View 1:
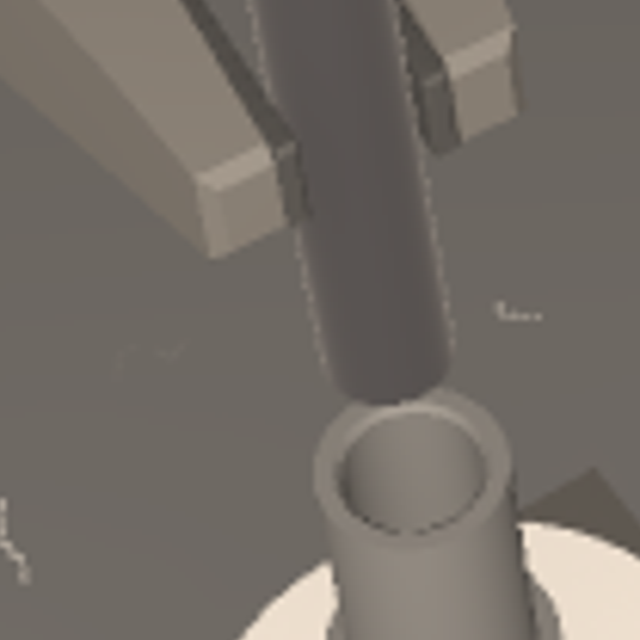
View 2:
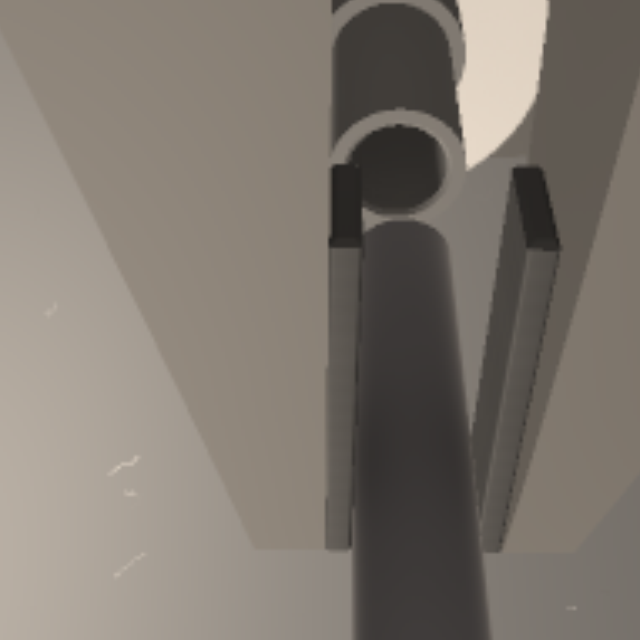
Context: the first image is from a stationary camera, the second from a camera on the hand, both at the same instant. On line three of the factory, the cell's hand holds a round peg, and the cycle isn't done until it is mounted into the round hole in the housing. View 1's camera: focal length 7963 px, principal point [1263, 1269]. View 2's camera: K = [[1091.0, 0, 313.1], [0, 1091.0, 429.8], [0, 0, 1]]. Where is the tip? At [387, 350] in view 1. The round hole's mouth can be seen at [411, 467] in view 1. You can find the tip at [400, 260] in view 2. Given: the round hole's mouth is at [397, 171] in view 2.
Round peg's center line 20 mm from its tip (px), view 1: [359, 203]
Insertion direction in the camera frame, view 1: [0.01, 0.48, 0.88]
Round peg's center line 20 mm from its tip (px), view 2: [408, 390]
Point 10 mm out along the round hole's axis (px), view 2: [400, 221]
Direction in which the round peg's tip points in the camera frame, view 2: [0.02, -0.72, 0.69]
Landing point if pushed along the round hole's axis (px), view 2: [395, 172]
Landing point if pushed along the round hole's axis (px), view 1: [409, 470]
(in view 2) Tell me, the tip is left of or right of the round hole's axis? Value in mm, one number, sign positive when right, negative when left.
-0.3
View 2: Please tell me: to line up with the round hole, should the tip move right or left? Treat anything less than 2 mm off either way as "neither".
neither
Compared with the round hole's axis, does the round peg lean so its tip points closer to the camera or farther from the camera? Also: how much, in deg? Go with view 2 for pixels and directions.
0°
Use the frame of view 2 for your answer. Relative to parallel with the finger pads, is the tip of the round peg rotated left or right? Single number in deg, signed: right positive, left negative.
0
